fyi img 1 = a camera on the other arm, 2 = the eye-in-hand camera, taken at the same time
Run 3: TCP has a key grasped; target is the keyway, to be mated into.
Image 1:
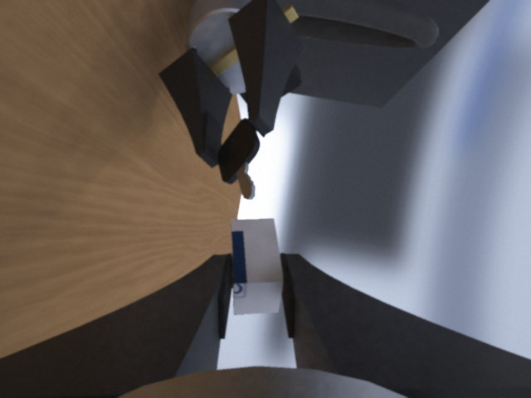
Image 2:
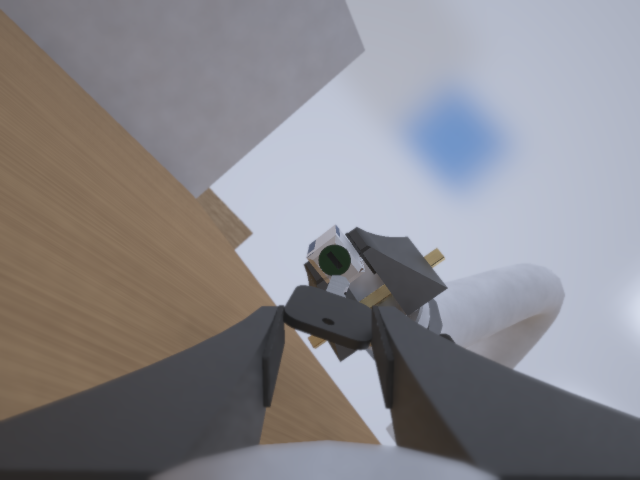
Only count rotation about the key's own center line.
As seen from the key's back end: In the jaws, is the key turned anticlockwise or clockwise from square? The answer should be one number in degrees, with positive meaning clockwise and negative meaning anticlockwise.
17
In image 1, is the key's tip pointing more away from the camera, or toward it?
Toward
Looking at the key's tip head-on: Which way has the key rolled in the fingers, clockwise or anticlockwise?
Anticlockwise
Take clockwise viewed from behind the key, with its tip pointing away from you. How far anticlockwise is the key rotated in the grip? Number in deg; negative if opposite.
-17
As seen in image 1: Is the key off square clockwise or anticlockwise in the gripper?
Anticlockwise
